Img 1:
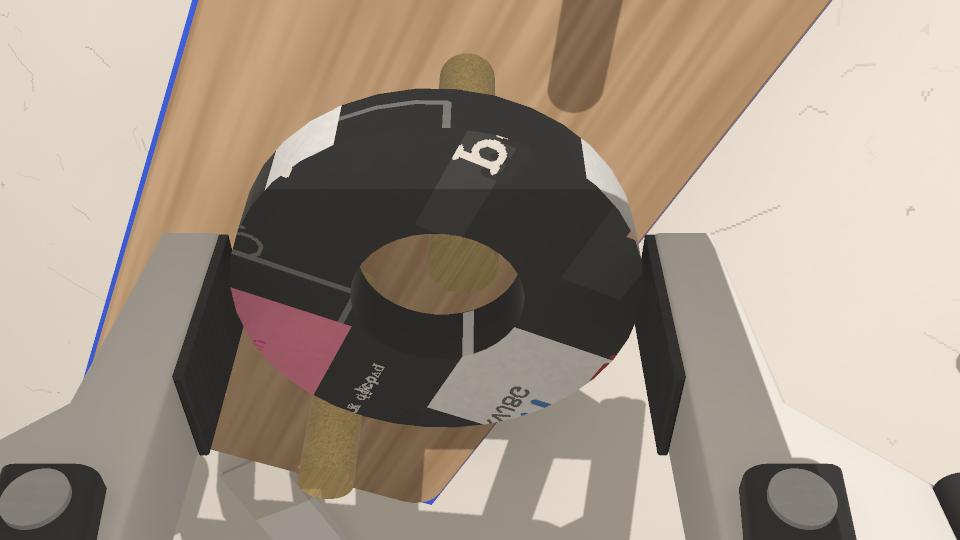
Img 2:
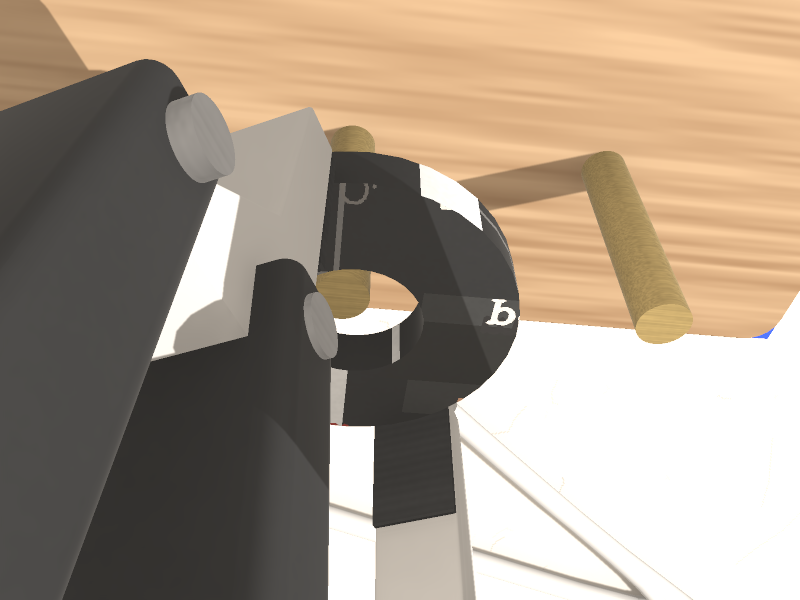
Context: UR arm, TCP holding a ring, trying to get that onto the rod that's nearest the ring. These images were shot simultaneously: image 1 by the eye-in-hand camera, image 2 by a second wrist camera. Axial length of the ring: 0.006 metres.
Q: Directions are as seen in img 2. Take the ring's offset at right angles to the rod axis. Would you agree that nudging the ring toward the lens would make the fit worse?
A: Yes

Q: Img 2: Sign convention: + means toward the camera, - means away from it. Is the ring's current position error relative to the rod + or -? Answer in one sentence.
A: The error is +.

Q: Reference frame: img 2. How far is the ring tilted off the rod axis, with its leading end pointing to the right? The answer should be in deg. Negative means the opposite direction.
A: 0
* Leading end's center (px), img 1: [439, 256]
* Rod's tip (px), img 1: [462, 267]
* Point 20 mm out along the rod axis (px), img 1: [459, 416]
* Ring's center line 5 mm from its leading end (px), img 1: [438, 289]
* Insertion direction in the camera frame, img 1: [0.00, -0.67, 0.74]
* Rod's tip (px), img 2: [341, 298]
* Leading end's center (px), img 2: [355, 287]
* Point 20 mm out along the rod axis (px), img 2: [331, 418]
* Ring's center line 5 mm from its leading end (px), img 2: [353, 314]
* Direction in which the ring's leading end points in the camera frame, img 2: [0.00, -0.67, 0.74]
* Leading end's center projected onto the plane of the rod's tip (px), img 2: [355, 279]
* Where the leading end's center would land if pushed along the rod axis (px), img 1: [440, 246]

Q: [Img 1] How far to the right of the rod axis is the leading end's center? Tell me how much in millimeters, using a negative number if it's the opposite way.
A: -2.5

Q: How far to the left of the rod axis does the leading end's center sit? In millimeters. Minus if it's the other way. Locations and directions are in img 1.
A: +2.5

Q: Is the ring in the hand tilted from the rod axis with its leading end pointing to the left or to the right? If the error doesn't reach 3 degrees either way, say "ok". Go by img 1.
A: ok
